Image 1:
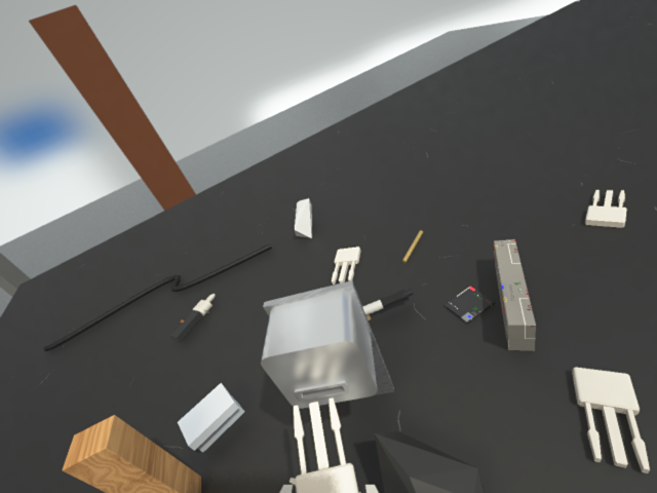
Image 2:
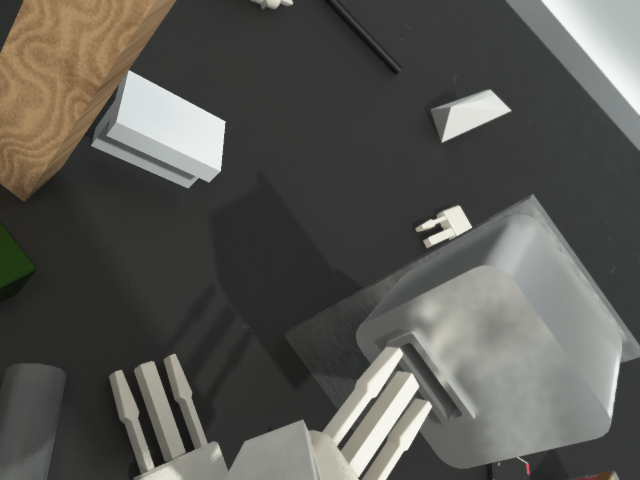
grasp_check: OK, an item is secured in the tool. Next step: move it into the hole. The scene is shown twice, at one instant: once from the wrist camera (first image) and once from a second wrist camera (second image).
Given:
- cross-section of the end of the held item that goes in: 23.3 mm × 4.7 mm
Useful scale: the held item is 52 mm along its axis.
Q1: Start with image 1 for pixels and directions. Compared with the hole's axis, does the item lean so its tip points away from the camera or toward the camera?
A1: toward

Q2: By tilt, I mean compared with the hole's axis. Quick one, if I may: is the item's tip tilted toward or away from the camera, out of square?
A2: Toward

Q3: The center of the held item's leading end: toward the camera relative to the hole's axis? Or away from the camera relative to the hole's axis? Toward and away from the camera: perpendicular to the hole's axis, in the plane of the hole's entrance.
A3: away

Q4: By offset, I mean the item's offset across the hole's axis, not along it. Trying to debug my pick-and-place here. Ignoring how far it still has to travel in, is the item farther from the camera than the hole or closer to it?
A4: Farther

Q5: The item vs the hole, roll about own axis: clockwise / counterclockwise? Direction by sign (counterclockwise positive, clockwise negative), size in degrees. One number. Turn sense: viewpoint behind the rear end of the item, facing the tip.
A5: -18.4
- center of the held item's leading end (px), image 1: [313, 403]
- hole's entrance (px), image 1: [322, 392]
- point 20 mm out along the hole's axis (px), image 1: [321, 432]
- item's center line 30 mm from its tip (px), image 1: [324, 471]
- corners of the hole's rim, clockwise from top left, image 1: [299, 393], [342, 385], [345, 391], [303, 398]
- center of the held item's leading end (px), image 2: [409, 377]
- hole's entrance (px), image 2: [429, 381]
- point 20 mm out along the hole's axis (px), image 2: [400, 430]
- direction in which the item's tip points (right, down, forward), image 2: [0.59, -0.59, 0.56]
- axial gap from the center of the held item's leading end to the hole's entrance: 4.6 mm
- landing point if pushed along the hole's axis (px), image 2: [415, 367]
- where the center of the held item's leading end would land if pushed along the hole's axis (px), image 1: [313, 394]

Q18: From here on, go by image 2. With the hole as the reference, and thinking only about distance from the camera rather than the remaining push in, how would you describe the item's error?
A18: Closer to the camera than the target

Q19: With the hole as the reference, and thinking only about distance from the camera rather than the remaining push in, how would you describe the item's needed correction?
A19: Further from the camera
